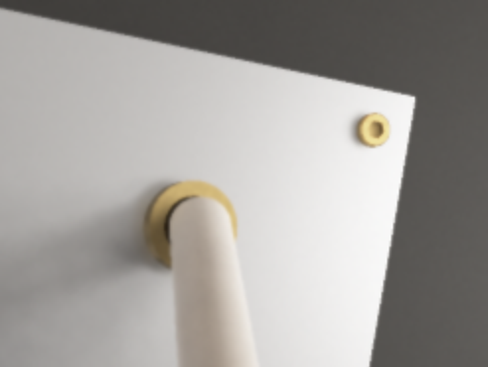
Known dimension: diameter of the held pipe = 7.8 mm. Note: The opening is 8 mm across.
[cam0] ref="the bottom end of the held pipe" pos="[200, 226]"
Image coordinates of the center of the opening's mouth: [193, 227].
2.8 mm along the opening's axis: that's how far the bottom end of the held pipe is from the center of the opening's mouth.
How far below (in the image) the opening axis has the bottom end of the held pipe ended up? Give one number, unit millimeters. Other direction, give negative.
0.0
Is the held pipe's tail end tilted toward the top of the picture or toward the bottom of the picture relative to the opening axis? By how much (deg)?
Down, 19°
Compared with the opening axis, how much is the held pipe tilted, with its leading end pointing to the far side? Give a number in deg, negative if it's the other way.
16
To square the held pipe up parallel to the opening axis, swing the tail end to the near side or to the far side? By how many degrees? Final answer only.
Far side, 16°
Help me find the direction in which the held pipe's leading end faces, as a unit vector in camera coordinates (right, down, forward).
[-0.01, -0.48, 0.88]
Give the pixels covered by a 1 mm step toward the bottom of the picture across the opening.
7.8
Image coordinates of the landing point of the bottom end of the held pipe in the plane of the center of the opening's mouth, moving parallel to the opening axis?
[193, 226]
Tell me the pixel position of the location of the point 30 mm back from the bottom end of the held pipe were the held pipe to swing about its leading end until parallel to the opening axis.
[283, 219]
